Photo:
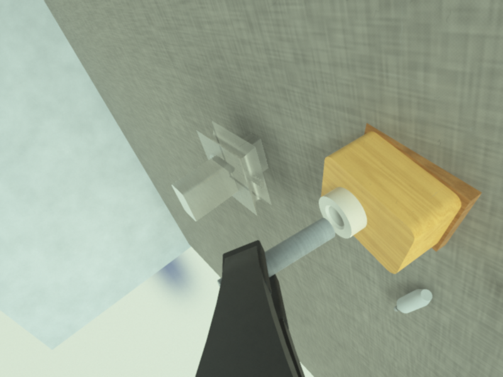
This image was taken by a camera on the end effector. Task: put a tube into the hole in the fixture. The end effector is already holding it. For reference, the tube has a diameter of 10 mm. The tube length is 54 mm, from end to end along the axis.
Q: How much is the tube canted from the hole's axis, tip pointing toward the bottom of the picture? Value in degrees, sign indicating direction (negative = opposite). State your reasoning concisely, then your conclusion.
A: Tip at x=327, y=227
30 mm back along its center line: x=271, y=261
If it were straight, that would be at x=272, y=263
The difference has a component of 2.2 px toward the top of the picture
At about 2.42 px/mm, that's 2.2 / 2.42 = 0.9 mm
Its back end leans asin(0.9 / 30) = 2° that way, so its tip points toward the bottom of the picture
=> 2

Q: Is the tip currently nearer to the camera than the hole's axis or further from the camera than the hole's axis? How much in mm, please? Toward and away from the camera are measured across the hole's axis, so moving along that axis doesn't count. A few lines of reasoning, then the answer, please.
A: Tip at x=327, y=227, hole at x=334, y=217
Gap along the axis ≈ 7.9 mm
Pushed straight in, it lands at x=341, y=218
Its miss has a component of 5.2 px nearer to the camera
Scale that way ≈ 0.91 px/mm
Offset = 5.2 / 0.91 = 5.7 mm
=> Nearer, 5.7 mm
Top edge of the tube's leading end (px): x=321, y=217
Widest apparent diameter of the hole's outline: 24 px
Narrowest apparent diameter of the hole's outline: 10 px
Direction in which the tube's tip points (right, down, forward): [0.85, -0.46, 0.26]
